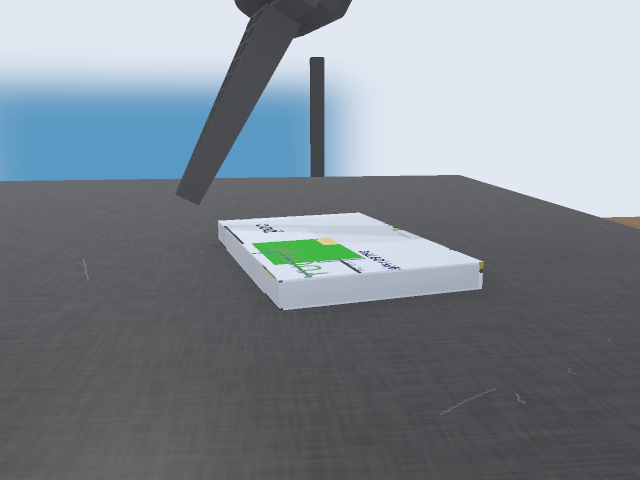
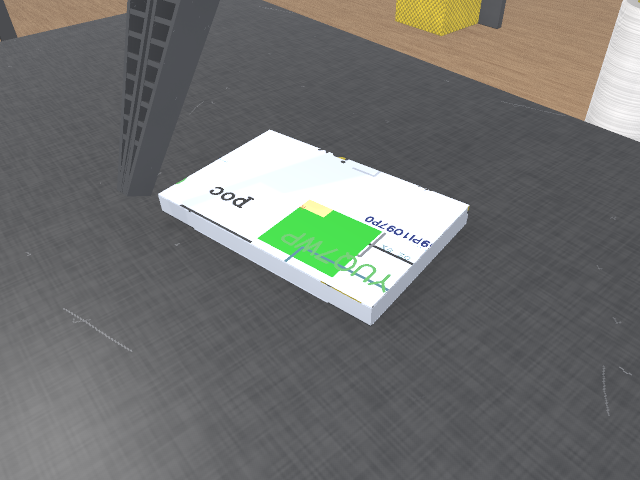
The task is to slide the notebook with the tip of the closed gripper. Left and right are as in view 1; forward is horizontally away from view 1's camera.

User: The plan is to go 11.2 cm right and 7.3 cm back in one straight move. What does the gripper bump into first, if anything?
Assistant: Nothing
